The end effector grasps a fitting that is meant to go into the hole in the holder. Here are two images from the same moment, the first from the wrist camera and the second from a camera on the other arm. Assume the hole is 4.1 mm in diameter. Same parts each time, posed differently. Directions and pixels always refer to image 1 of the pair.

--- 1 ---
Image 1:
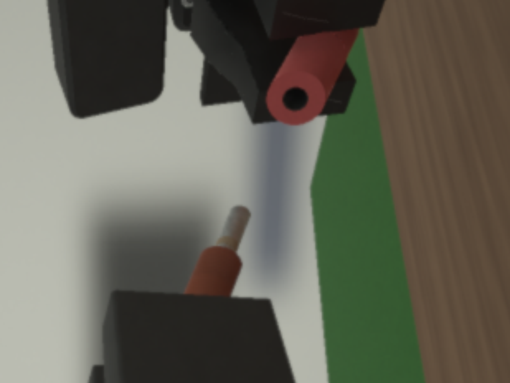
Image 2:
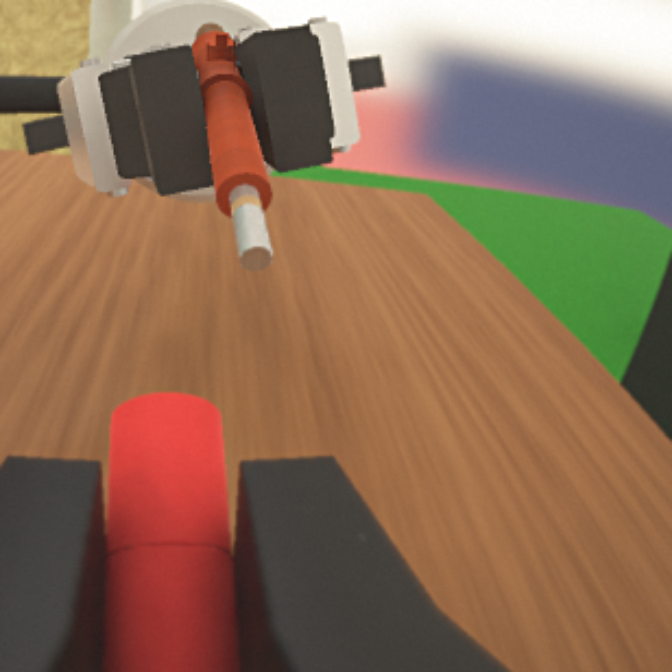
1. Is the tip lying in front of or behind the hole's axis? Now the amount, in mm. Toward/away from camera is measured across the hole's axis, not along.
10.5 mm behind

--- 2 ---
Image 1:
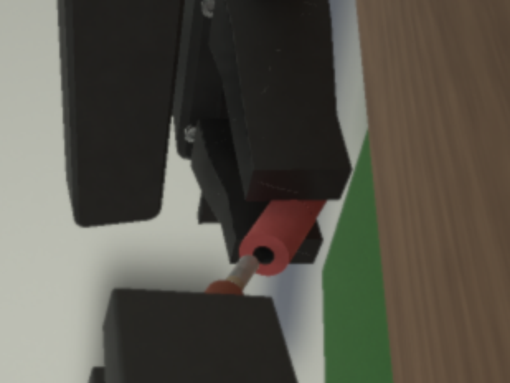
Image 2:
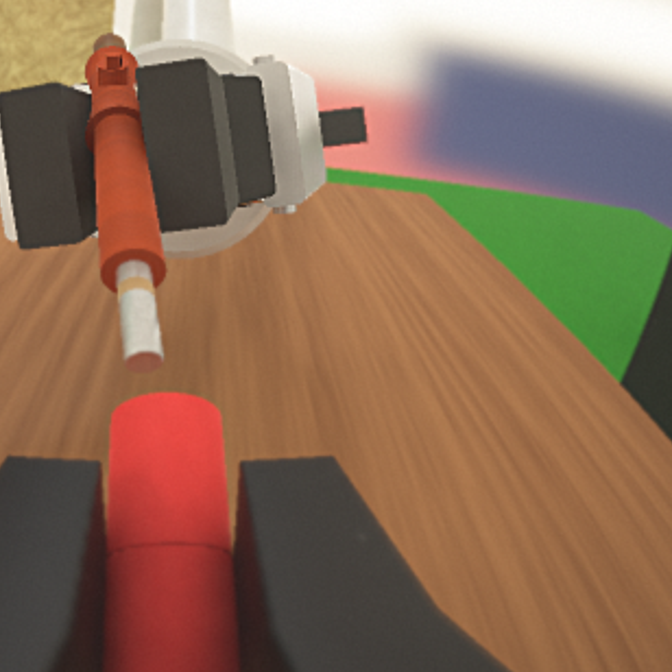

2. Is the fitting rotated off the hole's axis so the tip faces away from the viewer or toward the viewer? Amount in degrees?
6° away

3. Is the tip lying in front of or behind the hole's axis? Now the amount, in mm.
1.7 mm in front

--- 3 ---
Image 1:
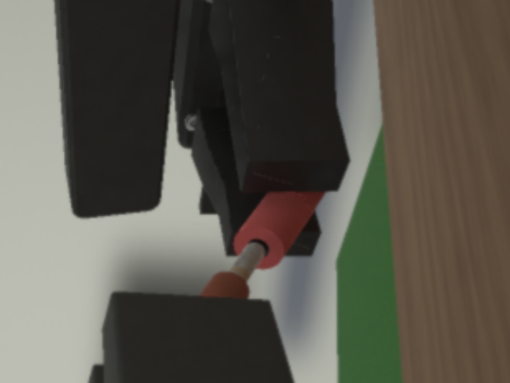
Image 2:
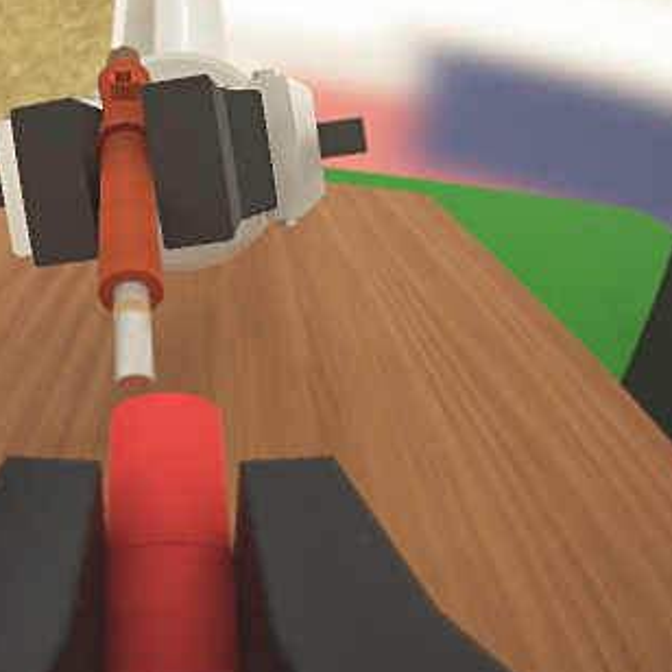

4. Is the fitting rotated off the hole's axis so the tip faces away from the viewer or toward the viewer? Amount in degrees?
4° away

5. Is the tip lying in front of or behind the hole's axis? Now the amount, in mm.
3.0 mm in front

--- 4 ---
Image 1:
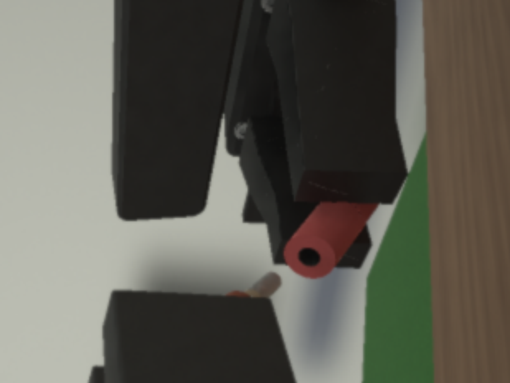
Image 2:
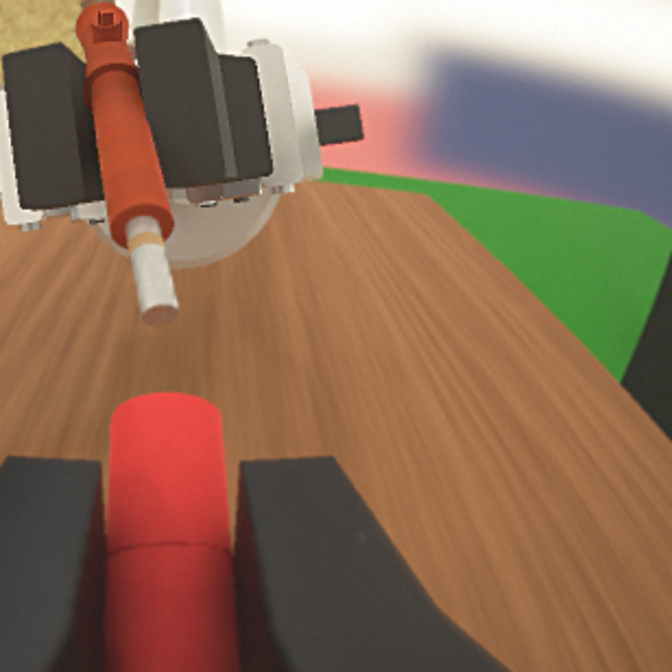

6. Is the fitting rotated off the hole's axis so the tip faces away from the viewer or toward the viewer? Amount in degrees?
8° away

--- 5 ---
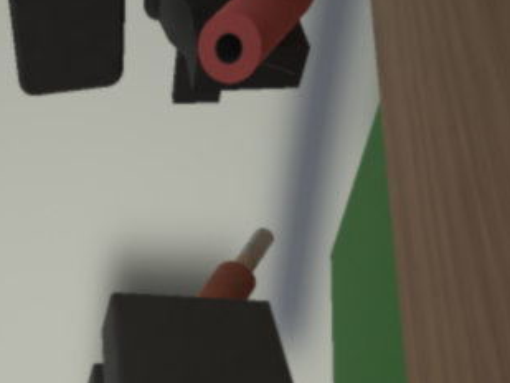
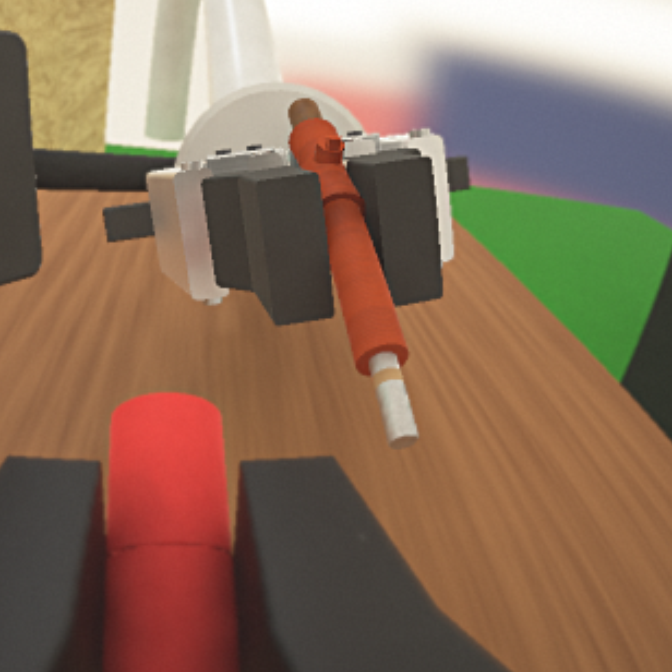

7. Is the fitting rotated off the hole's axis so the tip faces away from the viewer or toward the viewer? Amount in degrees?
1° toward

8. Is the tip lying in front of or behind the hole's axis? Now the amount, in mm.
20.2 mm behind
